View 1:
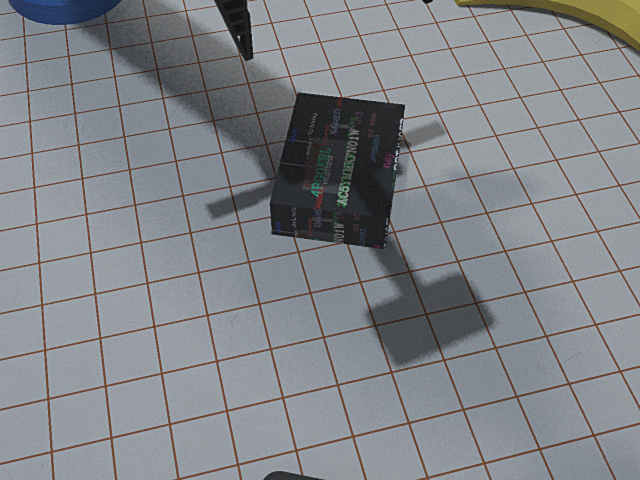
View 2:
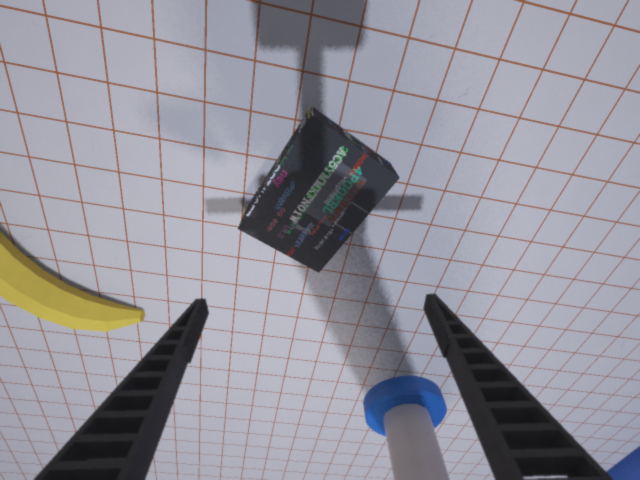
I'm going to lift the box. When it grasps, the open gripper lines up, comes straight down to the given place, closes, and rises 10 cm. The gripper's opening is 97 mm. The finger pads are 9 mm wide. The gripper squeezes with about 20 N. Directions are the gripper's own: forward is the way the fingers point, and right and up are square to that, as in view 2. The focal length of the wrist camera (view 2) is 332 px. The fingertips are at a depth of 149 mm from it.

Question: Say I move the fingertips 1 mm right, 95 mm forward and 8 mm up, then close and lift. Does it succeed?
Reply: Yes

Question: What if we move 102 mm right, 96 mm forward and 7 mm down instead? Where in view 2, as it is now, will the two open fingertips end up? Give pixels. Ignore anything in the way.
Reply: [390, 216] and [526, 214]

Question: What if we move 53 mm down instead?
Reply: [226, 381] and [408, 376]
